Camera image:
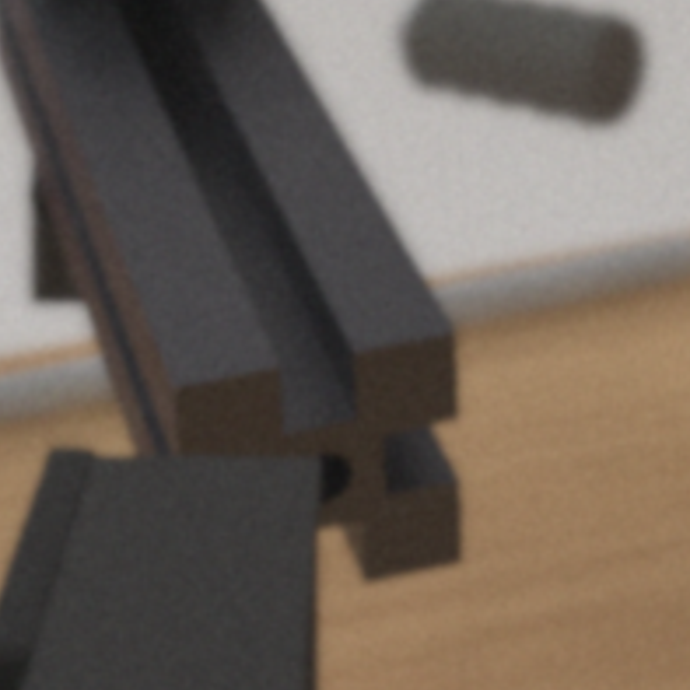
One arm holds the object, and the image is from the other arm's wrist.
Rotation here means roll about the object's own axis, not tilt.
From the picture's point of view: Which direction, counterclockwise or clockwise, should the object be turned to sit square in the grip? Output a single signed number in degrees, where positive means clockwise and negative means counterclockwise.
5
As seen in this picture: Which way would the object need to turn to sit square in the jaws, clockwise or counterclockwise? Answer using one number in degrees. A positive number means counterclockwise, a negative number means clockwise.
-5
